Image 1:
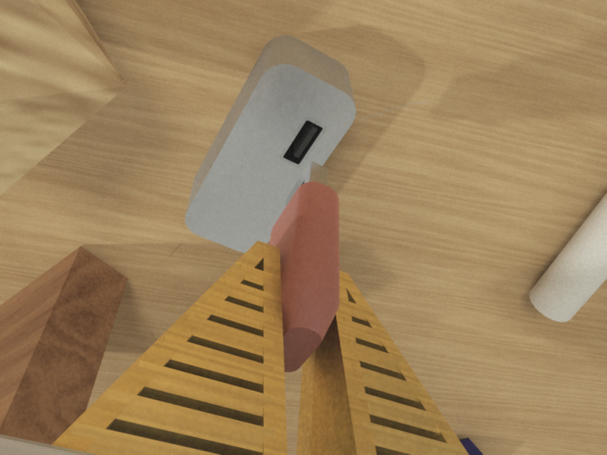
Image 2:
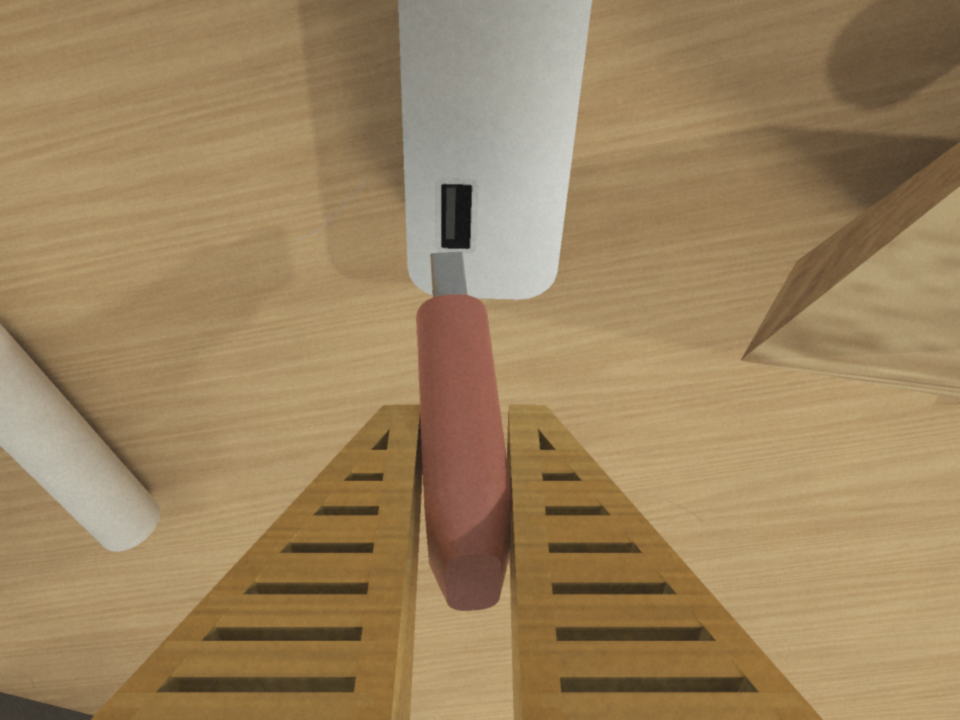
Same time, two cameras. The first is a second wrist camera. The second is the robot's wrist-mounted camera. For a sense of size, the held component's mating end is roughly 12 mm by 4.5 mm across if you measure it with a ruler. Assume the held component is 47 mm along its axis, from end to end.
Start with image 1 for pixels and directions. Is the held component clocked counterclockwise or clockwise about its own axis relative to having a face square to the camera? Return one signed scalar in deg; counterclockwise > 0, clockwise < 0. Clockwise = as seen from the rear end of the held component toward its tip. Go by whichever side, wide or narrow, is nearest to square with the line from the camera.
-24
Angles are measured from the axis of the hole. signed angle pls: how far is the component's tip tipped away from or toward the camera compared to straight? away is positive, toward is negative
+3°
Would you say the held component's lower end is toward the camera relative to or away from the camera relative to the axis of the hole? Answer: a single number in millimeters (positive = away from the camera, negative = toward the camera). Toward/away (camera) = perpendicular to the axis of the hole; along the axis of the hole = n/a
0.7
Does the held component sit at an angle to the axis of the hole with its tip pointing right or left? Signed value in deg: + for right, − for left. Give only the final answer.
4
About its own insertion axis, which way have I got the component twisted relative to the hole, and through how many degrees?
Counterclockwise, through 2 degrees.
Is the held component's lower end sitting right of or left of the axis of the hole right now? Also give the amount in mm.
right, 0.6 mm
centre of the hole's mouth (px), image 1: (302, 142)
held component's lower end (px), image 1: (306, 184)
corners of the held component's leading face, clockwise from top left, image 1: (310, 159), (328, 168), (303, 206), (286, 199)
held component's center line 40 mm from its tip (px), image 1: (296, 316)
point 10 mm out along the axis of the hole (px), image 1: (303, 165)
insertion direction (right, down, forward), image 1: [-0.02, -0.65, 0.76]
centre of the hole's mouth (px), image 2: (456, 217)
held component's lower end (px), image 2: (447, 284)
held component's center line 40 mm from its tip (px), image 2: (468, 524)
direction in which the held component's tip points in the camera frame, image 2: [-0.08, -0.71, 0.70]
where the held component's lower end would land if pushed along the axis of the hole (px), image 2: (450, 215)
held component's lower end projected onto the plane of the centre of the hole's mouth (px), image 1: (305, 145)
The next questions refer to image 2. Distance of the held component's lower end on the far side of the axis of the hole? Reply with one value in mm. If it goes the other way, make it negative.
-0.2
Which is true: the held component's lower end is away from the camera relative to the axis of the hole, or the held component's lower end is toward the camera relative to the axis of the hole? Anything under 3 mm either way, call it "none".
none
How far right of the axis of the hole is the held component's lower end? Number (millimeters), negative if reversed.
-0.9
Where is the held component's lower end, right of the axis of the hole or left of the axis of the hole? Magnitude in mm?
left, 0.9 mm
